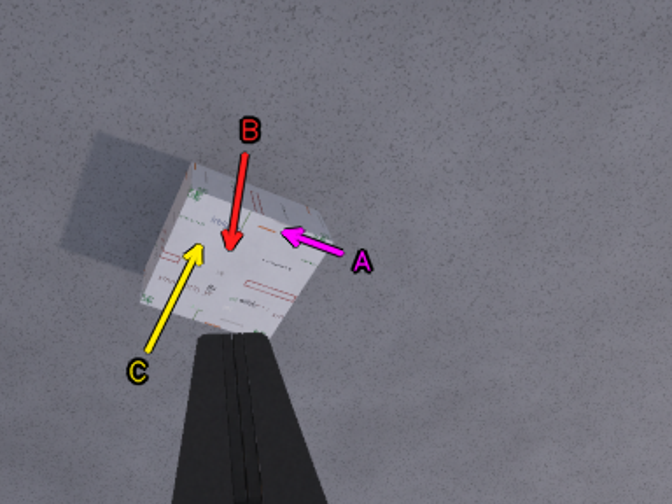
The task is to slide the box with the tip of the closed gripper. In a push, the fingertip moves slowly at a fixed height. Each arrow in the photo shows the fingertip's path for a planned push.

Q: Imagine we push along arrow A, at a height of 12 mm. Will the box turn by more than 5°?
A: Yes.
